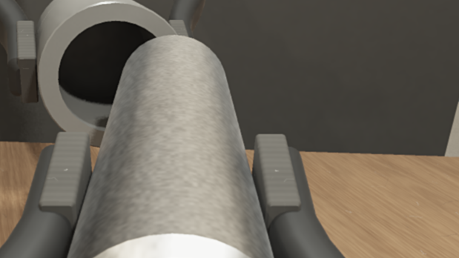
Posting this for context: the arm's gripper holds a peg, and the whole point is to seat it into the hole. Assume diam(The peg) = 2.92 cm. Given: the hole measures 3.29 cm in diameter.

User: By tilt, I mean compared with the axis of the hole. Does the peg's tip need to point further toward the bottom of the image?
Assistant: Yes
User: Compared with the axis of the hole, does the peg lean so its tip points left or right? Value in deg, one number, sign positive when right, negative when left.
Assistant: 13
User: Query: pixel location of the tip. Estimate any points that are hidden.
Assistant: [174, 85]
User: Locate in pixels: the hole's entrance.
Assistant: [116, 77]
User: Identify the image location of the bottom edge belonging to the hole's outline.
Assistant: [119, 131]
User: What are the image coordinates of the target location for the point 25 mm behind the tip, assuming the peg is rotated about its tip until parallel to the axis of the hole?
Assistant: [196, 106]
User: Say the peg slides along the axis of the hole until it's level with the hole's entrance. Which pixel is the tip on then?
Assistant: [165, 76]
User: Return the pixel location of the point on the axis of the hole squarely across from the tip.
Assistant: [122, 86]
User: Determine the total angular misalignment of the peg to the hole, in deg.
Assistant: 13
